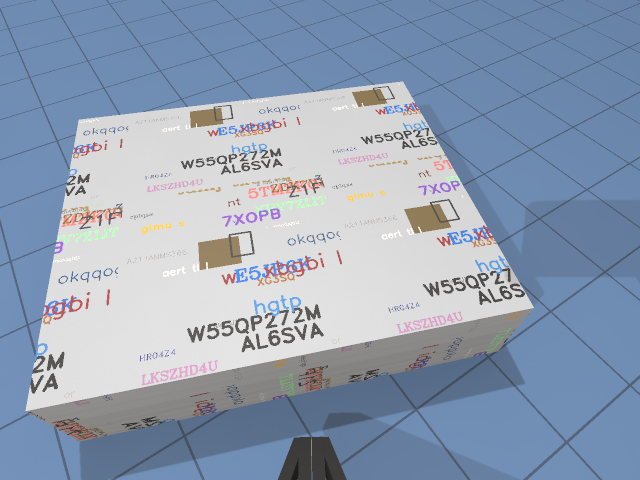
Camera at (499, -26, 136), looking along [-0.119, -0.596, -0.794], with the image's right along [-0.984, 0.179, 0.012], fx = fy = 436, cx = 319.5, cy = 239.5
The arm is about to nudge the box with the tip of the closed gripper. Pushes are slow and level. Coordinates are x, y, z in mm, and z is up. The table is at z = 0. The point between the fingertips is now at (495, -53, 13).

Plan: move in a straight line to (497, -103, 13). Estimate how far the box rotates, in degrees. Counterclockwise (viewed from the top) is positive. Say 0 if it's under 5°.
0

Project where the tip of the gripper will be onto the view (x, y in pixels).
(280, 283)

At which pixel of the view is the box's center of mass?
(272, 226)

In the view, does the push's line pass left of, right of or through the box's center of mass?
Through it
